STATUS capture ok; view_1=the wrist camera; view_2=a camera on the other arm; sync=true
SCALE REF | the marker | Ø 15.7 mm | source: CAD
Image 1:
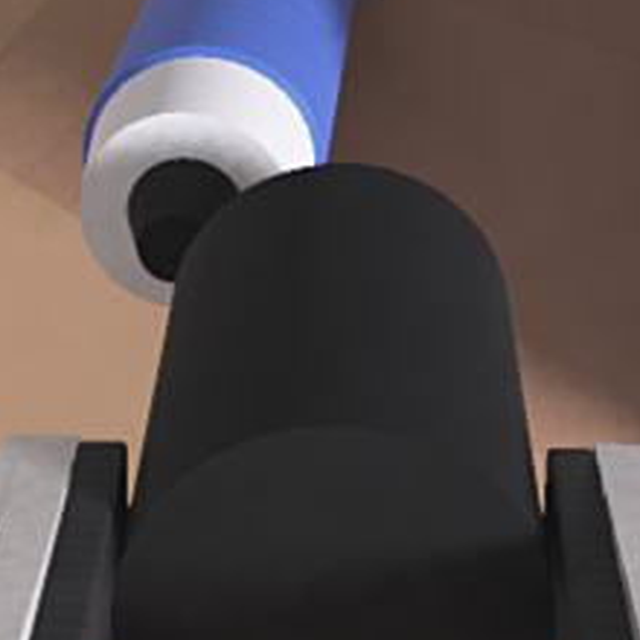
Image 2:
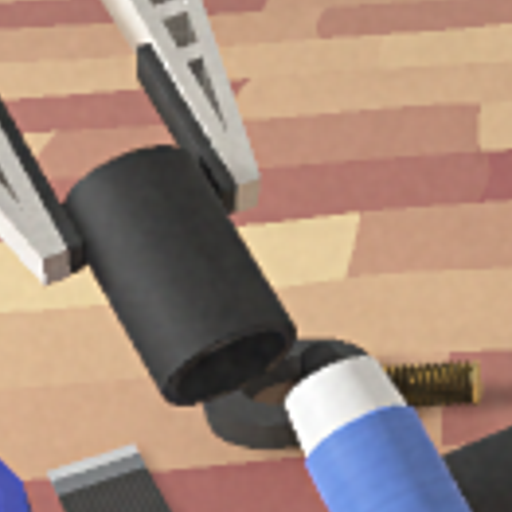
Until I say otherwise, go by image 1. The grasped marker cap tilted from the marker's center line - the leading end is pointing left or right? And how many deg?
3 deg left

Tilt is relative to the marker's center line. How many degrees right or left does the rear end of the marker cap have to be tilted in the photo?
3° left.
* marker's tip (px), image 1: [174, 249]
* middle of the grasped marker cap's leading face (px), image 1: [340, 317]
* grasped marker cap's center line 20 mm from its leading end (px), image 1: [336, 489]
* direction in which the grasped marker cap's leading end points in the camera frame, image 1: [-0.02, -0.30, 0.95]
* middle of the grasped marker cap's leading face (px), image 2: [232, 365]
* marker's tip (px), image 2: [313, 350]
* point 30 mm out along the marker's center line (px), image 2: [224, 183]
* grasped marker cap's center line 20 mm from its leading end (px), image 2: [167, 254]
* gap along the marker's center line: 3 mm
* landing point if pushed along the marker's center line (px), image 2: [242, 385]
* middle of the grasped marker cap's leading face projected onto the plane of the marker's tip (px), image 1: [343, 294]

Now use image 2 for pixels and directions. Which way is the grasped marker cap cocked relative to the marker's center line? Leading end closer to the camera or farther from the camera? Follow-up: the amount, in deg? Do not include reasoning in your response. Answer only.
1 deg farther
